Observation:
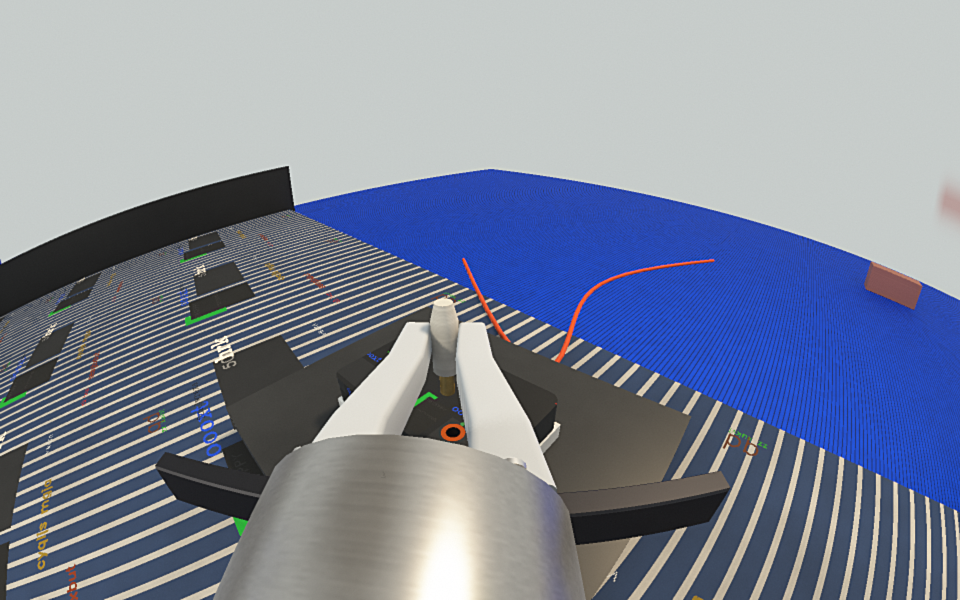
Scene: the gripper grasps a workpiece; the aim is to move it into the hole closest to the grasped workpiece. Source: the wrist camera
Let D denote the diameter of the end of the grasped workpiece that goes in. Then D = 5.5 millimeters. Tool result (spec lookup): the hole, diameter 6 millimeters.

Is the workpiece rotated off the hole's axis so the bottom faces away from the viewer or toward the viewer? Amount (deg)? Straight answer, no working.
3° toward
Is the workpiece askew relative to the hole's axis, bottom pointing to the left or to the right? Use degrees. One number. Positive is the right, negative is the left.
-1
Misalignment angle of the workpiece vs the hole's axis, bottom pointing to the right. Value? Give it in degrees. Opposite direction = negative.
-1
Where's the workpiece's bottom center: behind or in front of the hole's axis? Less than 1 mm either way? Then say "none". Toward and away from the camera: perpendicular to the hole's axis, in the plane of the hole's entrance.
Behind
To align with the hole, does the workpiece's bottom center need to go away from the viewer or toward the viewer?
Toward
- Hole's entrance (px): [453, 432]
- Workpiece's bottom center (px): [447, 393]
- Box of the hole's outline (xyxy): [445, 427, 460, 437]
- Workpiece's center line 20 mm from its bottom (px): [445, 348]
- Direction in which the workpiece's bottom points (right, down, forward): [0.00, 0.92, 0.40]
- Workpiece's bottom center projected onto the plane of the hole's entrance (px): [451, 427]
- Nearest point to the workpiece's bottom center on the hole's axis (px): [450, 397]
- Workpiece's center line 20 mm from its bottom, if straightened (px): [444, 349]
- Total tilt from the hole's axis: 3°
